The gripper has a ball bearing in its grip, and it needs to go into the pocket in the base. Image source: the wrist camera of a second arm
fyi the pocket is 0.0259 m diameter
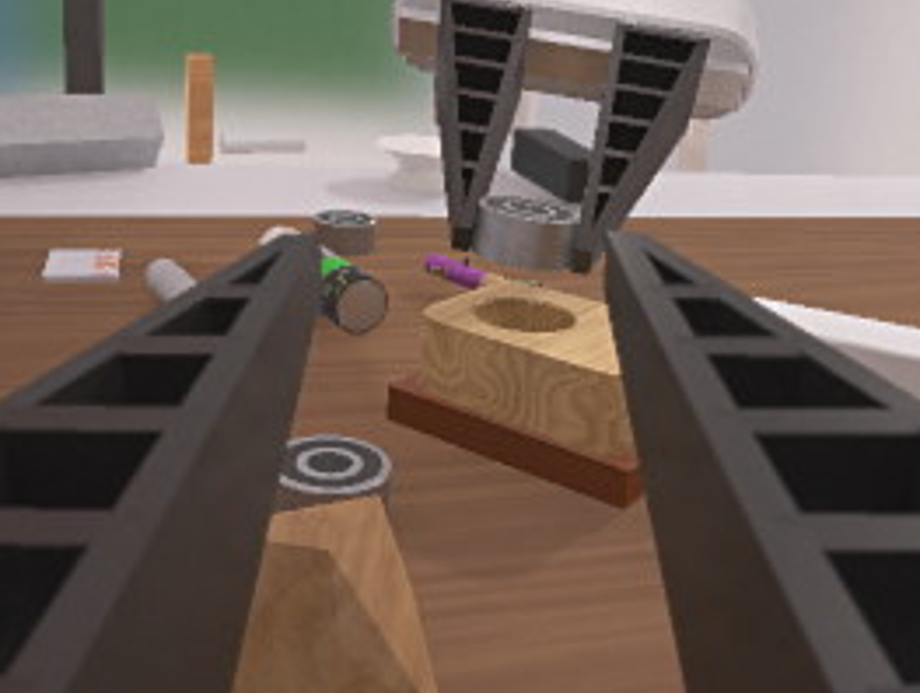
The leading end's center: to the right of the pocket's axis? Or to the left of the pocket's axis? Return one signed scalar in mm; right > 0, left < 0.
-2.1
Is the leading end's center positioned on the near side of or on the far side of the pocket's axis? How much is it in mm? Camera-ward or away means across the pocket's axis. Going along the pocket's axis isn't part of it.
Unclear from this view: somewhere between 2.0 mm to the near side and 11.0 mm to the far side. I'd look again from closer, or from another side.
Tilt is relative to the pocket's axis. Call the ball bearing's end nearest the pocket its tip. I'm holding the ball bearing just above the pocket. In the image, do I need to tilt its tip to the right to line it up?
Yes
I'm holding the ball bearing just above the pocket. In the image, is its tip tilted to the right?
No
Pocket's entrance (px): (523, 314)
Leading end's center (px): (520, 256)
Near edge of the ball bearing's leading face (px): (519, 268)
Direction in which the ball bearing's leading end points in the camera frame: [-0.16, 0.96, 0.25]
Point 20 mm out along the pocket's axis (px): (531, 237)
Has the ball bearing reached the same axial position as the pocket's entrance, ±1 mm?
No
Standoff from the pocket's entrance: 14.8 mm
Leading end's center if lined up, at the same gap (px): (529, 257)
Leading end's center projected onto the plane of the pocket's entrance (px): (515, 312)
